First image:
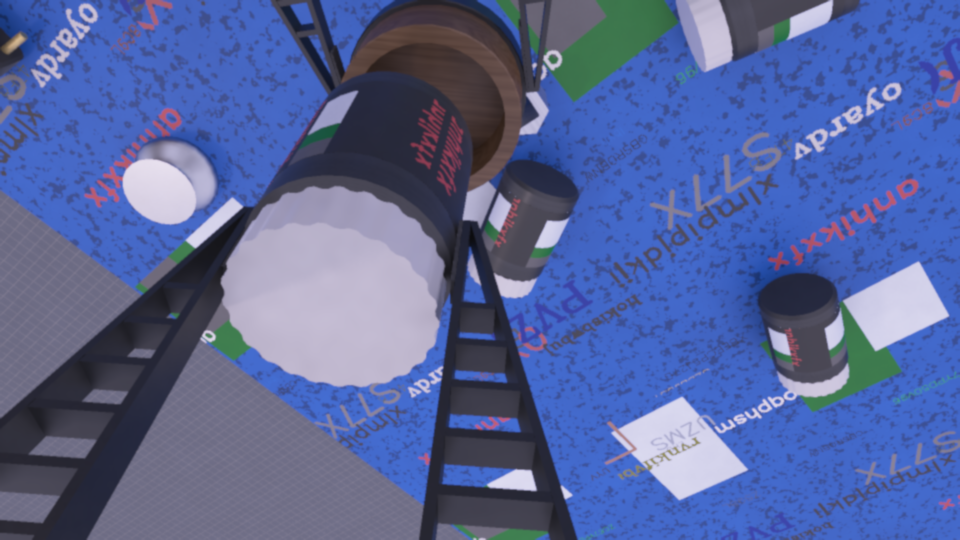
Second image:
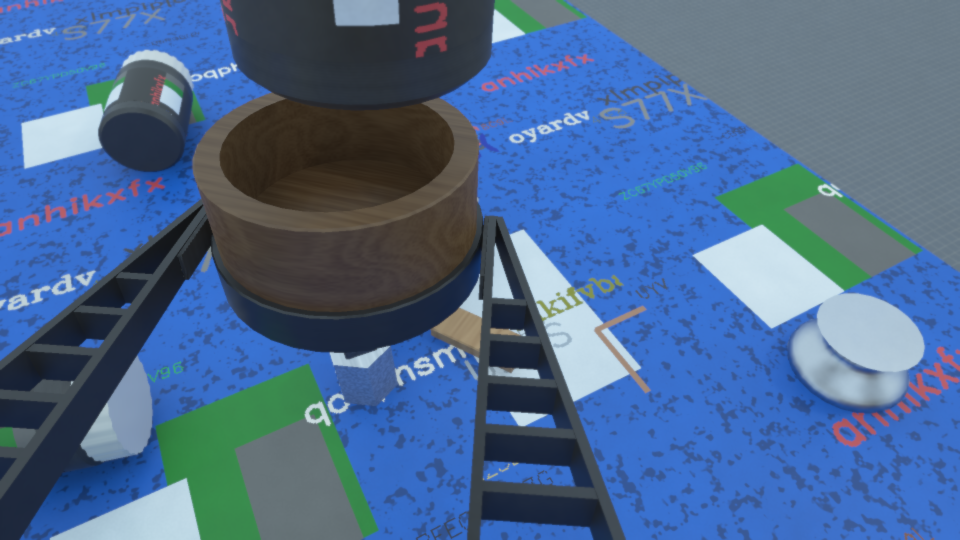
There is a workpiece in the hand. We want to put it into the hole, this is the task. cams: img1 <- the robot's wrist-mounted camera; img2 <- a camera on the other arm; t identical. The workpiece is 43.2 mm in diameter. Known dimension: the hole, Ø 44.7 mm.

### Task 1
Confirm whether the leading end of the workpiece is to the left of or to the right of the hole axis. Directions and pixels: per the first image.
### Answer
Left

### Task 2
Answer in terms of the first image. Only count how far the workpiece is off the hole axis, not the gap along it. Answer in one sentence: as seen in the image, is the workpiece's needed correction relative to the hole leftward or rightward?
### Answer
Its needed correction is rightward.

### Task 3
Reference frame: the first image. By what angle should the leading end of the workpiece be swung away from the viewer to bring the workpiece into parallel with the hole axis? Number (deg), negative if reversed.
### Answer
1

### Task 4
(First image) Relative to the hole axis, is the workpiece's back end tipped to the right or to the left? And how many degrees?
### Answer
Left, 1°

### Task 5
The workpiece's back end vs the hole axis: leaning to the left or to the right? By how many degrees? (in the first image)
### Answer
Left, 1°
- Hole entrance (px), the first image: [429, 119]
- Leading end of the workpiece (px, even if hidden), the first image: [394, 146]
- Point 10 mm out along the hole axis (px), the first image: [425, 134]
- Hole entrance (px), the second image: [339, 142]
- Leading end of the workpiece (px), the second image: [366, 54]
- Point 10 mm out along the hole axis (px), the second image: [333, 95]
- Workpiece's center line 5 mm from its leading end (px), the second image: [364, 26]
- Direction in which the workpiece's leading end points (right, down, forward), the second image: [-0.04, 0.74, 0.67]
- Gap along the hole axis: 18.7 mm
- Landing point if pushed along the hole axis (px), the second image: [375, 148]
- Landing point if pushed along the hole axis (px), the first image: [404, 117]
